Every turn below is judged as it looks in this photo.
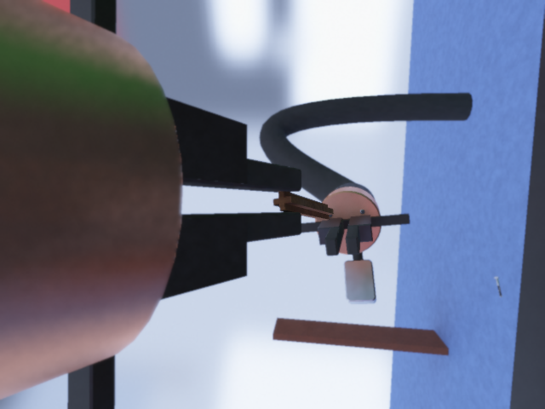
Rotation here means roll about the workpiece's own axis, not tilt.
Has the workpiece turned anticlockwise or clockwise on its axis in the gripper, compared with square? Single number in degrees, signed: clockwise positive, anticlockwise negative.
-9
